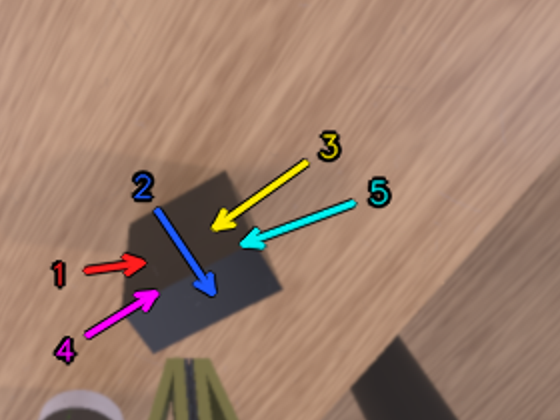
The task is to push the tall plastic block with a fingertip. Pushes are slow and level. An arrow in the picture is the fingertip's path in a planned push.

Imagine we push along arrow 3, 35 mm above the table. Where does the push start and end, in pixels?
From (305, 163) to (215, 227)

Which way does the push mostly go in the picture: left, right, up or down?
left

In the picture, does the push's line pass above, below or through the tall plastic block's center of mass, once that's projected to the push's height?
Through it

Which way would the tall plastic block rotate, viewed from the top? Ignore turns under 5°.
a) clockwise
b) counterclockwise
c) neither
c
